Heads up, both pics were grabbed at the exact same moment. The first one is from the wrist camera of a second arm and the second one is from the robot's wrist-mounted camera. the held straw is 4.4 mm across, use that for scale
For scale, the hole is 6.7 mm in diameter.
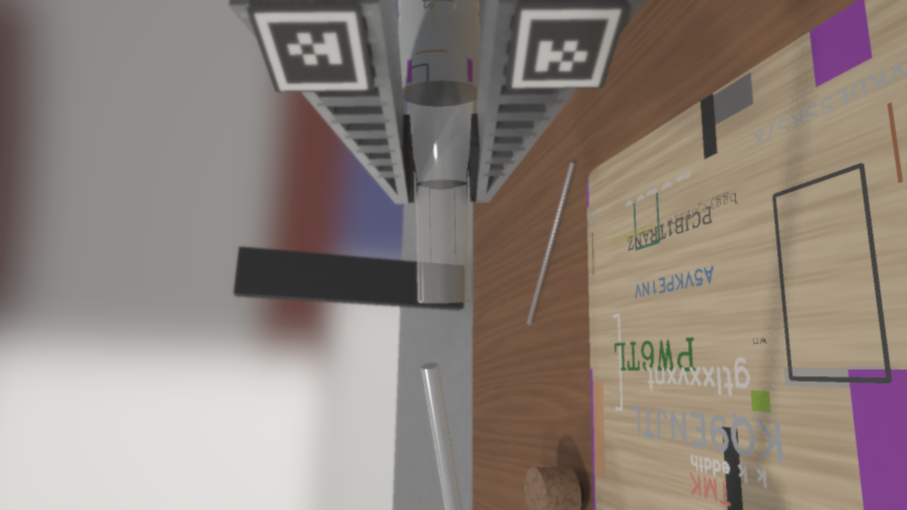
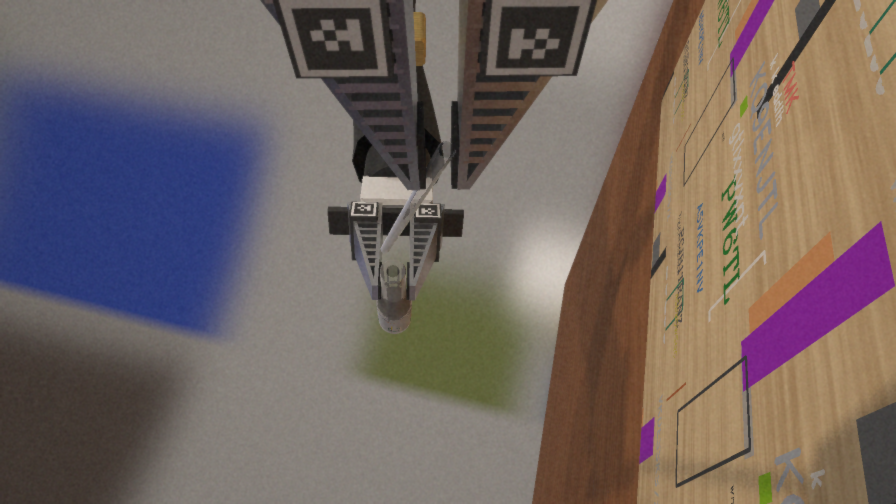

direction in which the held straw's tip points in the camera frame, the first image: [-0.15, -0.97, -0.20]
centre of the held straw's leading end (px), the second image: x=385, y=249
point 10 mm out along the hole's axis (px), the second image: x=392, y=264
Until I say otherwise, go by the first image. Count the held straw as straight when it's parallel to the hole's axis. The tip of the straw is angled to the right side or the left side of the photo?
It is angled to the left side.
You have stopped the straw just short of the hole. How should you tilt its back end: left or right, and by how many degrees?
Left, 8°
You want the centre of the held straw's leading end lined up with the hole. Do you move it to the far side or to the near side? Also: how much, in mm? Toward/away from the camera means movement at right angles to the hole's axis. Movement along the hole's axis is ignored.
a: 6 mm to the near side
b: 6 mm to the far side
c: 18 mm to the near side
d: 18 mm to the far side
b
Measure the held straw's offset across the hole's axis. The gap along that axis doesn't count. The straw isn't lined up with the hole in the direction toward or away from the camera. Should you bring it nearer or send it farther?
Farther
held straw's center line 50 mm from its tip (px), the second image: x=397, y=229
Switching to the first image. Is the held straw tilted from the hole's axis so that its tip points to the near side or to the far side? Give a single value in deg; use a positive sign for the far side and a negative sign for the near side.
-13
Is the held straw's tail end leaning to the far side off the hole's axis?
yes
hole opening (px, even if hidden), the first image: x=444, y=301
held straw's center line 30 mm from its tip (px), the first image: x=447, y=471
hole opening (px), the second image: x=393, y=271
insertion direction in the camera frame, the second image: [-0.08, 0.39, 0.92]
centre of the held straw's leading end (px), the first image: x=429, y=365
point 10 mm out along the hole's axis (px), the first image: x=444, y=339
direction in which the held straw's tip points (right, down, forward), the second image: [-0.21, 0.16, 0.97]
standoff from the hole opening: 16 mm
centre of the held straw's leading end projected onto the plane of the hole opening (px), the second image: x=385, y=260
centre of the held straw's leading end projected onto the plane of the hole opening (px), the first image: x=428, y=303
